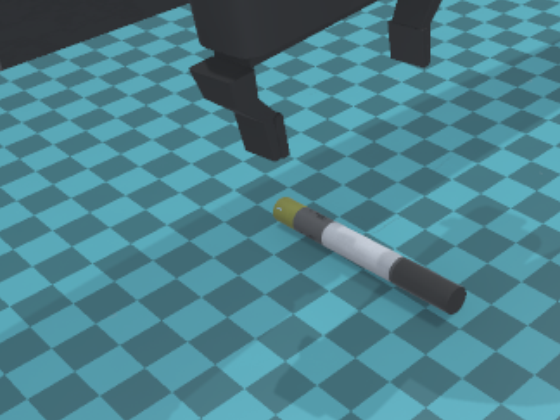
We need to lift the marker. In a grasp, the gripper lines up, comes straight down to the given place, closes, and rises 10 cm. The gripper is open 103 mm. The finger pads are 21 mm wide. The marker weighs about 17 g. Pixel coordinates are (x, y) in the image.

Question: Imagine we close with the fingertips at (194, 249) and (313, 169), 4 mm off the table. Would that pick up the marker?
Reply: No.
